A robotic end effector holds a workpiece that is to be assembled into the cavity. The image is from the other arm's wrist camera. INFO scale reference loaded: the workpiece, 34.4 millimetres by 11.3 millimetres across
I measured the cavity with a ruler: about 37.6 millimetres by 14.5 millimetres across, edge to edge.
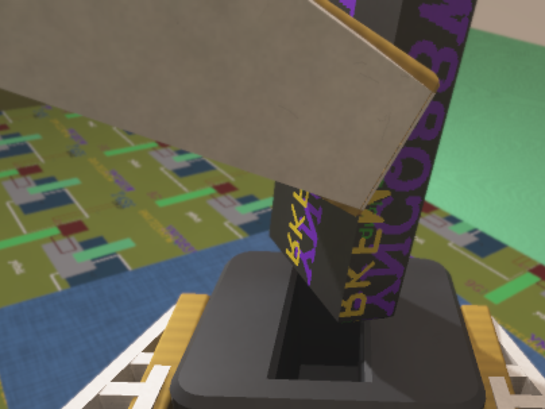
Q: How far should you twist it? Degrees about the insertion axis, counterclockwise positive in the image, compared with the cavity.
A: -28
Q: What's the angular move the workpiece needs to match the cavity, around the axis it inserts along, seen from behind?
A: 28 degrees clockwise
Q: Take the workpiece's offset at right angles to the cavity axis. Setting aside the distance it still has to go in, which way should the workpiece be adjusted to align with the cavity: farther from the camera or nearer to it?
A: Nearer
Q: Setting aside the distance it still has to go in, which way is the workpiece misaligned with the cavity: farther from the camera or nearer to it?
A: Farther
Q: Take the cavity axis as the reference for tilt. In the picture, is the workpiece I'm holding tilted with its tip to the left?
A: Yes
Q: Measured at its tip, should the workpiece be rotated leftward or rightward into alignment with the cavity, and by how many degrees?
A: Rightward, 8°
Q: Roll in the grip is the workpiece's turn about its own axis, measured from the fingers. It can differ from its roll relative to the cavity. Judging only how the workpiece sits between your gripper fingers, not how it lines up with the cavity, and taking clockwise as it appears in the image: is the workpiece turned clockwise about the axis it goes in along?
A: No
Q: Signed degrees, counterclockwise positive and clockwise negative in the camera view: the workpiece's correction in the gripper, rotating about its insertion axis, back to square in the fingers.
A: -27°
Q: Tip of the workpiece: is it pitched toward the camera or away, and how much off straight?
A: Toward, 2°
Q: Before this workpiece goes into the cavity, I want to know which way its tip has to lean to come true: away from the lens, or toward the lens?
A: Away from the lens
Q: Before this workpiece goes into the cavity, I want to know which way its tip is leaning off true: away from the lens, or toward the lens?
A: Toward the lens
